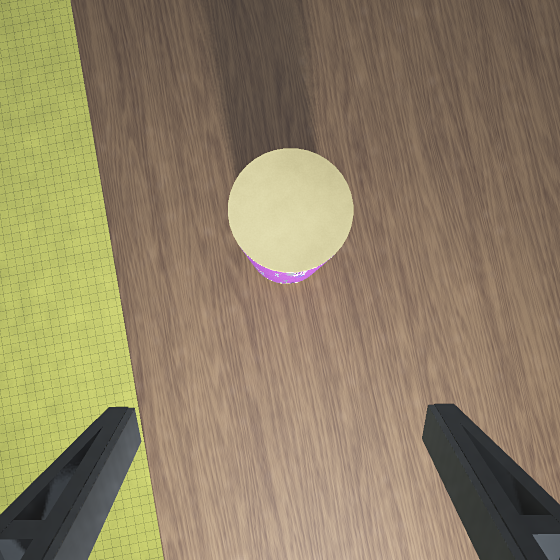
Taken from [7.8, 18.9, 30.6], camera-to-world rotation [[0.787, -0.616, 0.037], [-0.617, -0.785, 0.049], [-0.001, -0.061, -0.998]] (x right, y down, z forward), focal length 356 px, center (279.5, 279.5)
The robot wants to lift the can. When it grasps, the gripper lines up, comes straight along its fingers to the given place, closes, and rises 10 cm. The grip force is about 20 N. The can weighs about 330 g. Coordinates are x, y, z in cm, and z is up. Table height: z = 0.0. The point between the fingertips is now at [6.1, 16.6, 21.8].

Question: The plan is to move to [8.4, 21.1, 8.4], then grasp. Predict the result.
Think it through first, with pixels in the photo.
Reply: Open fingertips: [210, 268] and [320, 267]
Their height above the table: 8.4 cm
Way in: a finger hits the can at [323, 264].
Answer: A finger hits the can on the way in.
